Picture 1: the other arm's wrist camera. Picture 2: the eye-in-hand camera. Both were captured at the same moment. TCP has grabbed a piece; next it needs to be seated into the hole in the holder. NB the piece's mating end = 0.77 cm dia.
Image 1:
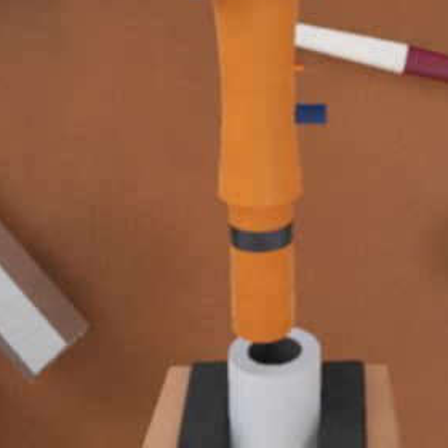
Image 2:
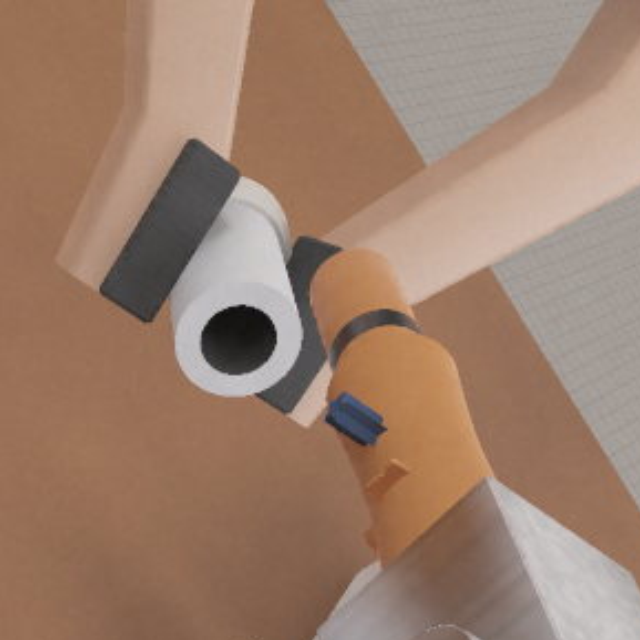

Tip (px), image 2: (352, 287)
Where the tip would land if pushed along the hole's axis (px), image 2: (332, 232)
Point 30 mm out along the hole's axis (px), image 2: (272, 516)
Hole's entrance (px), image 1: (274, 350)
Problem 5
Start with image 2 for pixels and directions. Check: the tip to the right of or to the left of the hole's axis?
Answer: Right
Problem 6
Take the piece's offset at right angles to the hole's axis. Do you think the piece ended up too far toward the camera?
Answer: Yes
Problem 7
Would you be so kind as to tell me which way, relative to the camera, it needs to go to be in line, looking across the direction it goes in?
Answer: Away from the camera
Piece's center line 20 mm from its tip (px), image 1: (260, 173)
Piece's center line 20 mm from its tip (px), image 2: (397, 407)
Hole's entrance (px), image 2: (238, 340)
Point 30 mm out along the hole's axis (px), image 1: (272, 149)
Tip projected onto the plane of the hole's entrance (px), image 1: (265, 411)
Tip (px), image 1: (263, 326)
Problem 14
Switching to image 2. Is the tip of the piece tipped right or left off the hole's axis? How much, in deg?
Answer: 0°
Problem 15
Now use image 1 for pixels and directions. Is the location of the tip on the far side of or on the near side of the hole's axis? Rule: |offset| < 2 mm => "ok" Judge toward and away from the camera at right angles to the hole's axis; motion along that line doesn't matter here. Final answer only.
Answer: Near side
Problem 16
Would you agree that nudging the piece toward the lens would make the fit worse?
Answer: Yes
